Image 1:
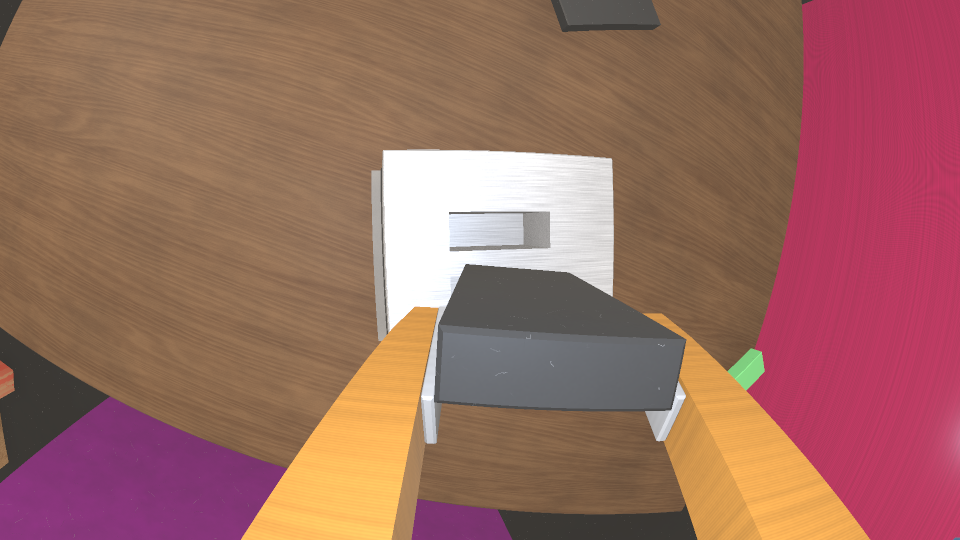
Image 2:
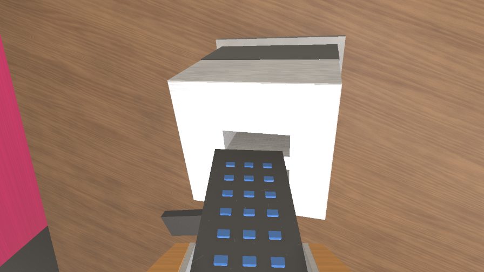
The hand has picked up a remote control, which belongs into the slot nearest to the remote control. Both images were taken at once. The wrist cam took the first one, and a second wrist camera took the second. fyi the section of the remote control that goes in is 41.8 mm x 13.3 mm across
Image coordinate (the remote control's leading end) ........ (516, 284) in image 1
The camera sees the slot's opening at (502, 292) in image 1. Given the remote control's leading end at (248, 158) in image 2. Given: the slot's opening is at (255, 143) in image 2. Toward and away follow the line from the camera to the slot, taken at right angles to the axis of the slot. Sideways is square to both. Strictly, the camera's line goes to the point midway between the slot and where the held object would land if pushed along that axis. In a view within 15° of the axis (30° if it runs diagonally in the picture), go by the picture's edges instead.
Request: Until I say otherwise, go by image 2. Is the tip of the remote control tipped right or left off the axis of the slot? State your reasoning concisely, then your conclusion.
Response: Tip at (248, 158)
50 mm back along its center line: (248, 218)
If it were straight, that would be at (221, 216)
The difference has a component of 25.0 px right
At about 2.12 px/mm, that's 25.0 / 2.12 = 11.8 mm
Its rear end leans asin(11.8 / 50) = 14° that way, so its tip points left
Answer: Left

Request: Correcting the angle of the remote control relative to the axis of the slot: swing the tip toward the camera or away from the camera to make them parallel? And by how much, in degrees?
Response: 6° toward

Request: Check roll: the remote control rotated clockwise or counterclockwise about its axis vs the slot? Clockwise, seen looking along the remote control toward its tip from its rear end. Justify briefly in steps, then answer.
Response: Across its tip, its midline runs from (216, 157) to (279, 159)
Matched to the slot, that would run from (217, 159) to (279, 156)
So it's rolled about 6° clockwise
Answer: Clockwise

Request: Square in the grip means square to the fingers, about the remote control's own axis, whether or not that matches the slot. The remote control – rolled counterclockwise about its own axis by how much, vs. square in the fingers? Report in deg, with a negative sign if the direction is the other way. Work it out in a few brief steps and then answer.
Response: Across its tip, its midline runs from (216, 157) to (279, 159)
Square in the fingers, that would run from (216, 158) to (279, 158)
So it's rolled about 2° clockwise
Answer: -2

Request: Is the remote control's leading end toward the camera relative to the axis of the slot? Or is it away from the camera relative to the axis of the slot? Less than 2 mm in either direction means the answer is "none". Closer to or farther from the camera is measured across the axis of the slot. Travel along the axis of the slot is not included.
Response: Away
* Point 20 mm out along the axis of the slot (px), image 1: (518, 301)
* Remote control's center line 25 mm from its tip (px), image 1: (522, 295)
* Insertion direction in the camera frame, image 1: [-0.25, -0.11, 0.96]
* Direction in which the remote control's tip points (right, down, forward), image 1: [0.01, -0.11, 0.99]
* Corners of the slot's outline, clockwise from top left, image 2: (222, 130), (290, 135), (289, 157), (225, 150)
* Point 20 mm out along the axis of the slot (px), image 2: (248, 160)
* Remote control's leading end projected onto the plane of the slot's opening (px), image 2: (252, 149)
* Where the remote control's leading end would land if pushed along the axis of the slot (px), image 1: (508, 281)

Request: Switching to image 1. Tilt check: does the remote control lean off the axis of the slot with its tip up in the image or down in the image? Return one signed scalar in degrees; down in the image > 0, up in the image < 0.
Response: -7

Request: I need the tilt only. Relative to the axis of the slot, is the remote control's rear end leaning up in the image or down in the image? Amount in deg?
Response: 7° down

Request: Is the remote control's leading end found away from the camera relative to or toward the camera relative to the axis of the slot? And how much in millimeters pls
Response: 0.1 mm away
